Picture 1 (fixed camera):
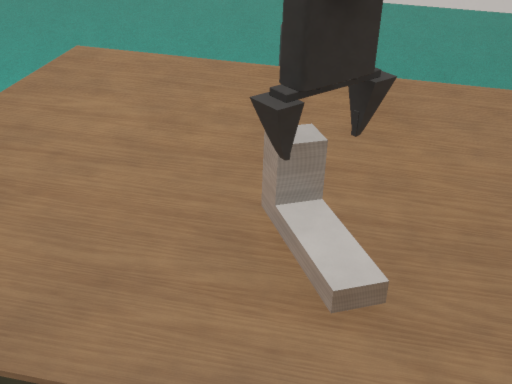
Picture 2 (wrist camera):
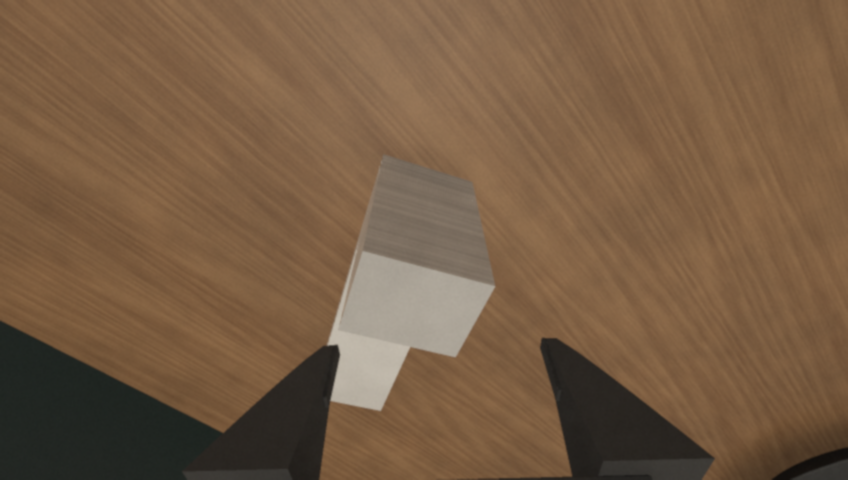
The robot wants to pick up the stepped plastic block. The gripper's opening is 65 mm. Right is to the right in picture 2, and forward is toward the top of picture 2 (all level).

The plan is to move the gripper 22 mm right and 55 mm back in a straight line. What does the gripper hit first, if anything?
Nothing
